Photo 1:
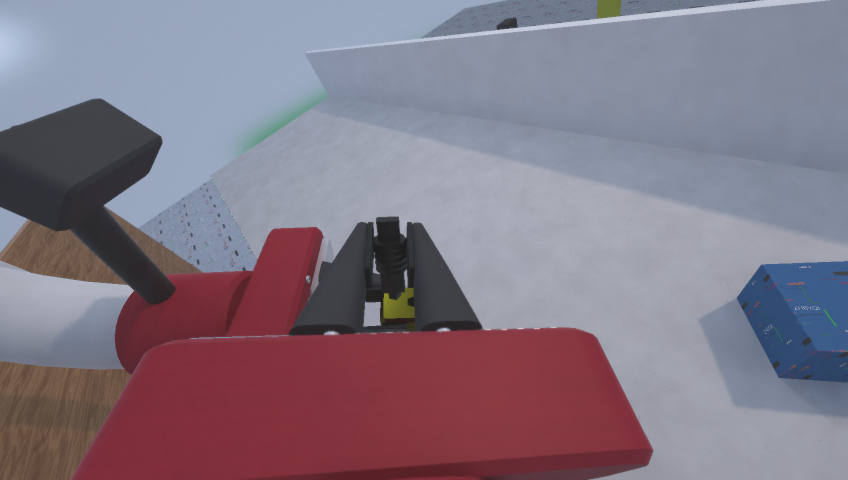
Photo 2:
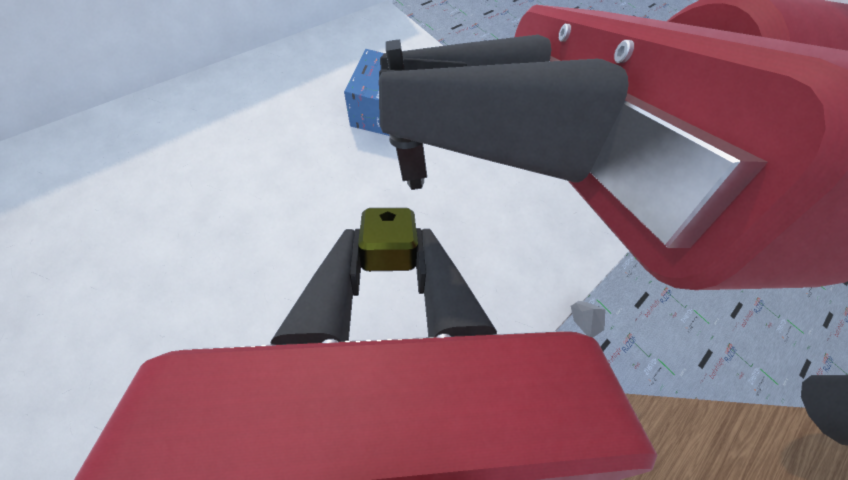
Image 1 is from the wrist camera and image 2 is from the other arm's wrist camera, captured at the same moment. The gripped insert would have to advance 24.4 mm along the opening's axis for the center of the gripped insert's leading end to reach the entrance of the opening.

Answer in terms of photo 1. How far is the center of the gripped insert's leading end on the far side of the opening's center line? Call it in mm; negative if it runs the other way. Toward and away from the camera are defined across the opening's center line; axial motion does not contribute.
-12
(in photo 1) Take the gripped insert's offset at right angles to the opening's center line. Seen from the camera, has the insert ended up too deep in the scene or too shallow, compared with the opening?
Too shallow
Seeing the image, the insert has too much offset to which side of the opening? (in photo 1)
The left
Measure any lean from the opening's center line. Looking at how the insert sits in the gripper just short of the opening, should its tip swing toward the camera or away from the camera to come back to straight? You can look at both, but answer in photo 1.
Its tip should swing 11° away from the camera.
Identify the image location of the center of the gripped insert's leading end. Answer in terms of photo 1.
[394, 295]
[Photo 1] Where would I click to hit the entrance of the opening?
[413, 301]
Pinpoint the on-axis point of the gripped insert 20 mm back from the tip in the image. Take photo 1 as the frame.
[392, 267]
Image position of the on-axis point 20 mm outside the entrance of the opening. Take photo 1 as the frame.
[414, 282]
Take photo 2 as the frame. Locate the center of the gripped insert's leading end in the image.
[416, 185]
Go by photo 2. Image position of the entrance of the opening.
[387, 216]
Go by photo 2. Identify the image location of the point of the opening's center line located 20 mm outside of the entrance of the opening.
[387, 179]
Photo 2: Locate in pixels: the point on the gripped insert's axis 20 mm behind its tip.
[408, 138]
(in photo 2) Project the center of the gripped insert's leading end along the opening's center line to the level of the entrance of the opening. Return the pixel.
[413, 231]
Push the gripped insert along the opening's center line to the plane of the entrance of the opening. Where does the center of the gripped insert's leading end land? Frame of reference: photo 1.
[394, 318]
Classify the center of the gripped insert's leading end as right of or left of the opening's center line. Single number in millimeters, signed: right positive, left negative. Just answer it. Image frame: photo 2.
+12
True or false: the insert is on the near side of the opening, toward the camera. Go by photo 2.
True
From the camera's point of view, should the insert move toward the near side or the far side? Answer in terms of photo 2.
Toward the far side.
